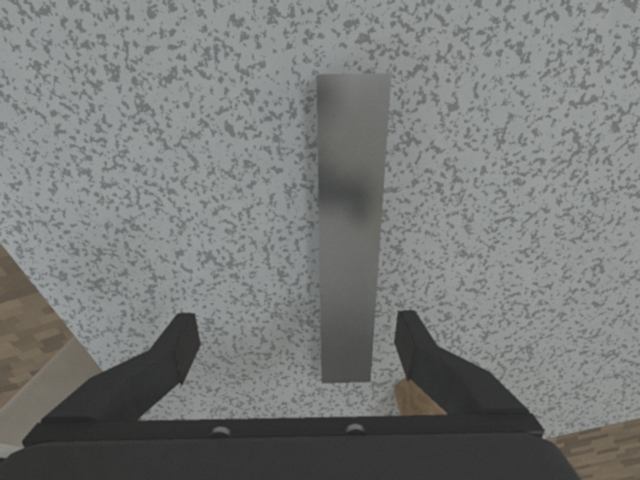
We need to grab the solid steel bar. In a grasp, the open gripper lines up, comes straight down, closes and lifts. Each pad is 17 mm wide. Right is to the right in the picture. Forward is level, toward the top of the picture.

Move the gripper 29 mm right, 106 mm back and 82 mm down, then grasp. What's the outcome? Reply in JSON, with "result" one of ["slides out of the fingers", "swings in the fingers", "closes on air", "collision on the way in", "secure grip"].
{"result": "swings in the fingers"}
